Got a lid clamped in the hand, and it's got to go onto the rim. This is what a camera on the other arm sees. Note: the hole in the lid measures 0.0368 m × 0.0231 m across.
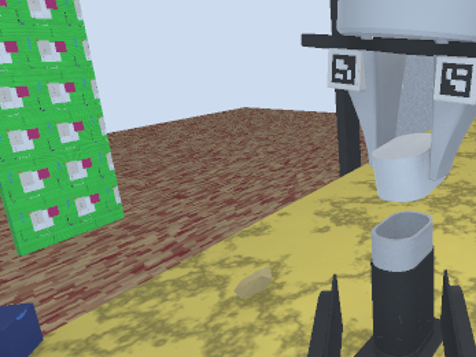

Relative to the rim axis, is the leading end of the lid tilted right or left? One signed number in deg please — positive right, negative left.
6
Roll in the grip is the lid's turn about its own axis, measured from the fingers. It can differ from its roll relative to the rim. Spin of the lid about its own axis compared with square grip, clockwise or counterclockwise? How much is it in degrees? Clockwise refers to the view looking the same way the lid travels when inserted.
counterclockwise, 1 degree
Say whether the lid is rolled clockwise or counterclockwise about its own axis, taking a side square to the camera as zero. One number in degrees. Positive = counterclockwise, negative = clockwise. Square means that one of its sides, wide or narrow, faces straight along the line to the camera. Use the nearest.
-29
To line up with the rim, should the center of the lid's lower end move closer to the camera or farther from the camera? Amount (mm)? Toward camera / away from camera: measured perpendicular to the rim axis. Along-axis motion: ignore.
closer, 0.3 mm
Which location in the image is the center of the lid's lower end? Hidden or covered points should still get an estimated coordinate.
(412, 184)
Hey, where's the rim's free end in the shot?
(403, 224)
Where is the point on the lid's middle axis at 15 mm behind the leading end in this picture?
(409, 154)
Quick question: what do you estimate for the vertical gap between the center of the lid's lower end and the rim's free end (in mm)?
20.1 mm
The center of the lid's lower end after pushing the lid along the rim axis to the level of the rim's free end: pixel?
(413, 224)
